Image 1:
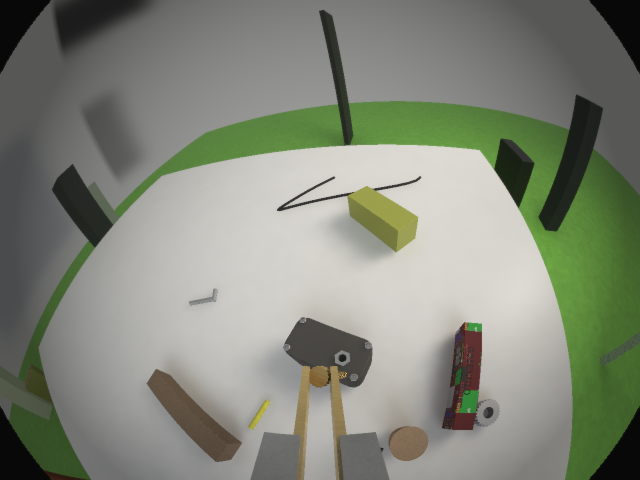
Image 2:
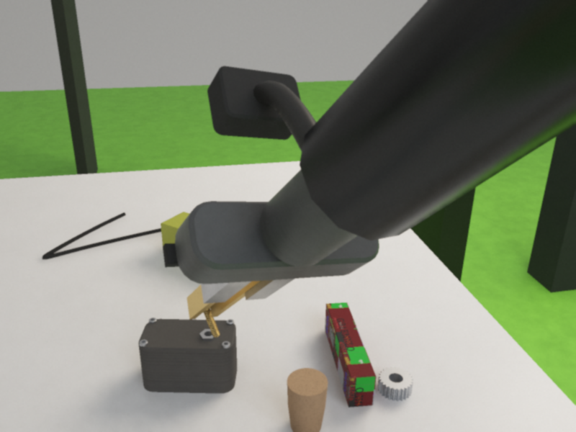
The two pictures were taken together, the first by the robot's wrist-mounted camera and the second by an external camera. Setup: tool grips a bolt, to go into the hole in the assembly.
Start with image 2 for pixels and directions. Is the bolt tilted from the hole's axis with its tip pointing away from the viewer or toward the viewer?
Away
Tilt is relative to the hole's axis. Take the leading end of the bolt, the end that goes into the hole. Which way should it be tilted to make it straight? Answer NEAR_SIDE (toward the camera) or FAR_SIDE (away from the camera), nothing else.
NEAR_SIDE
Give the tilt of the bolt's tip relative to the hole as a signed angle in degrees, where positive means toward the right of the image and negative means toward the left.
+12.2°
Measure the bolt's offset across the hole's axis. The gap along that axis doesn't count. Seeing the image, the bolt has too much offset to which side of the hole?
The right
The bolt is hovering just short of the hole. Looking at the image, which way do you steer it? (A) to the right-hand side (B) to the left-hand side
B
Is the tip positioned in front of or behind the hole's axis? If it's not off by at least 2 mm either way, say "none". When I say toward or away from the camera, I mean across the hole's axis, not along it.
In front
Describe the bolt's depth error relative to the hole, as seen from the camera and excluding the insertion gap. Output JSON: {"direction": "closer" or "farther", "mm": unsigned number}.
{"direction": "closer", "mm": 16}
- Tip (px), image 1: [343, 374]
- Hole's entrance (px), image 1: [342, 358]
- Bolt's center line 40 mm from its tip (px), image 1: [320, 376]
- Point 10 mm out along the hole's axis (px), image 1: [341, 355]
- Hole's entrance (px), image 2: [208, 333]
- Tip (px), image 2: [216, 334]
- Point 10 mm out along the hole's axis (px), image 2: [207, 323]
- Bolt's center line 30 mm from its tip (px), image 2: [206, 310]
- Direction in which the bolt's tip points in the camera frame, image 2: [0.16, 0.74, 0.65]
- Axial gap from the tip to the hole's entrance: 10 mm
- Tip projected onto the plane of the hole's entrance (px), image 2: [216, 344]
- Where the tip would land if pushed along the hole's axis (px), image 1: [344, 376]
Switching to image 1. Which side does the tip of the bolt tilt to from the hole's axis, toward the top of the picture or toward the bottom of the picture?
Up
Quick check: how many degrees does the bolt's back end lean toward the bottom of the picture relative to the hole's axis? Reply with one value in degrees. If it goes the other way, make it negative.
10.3
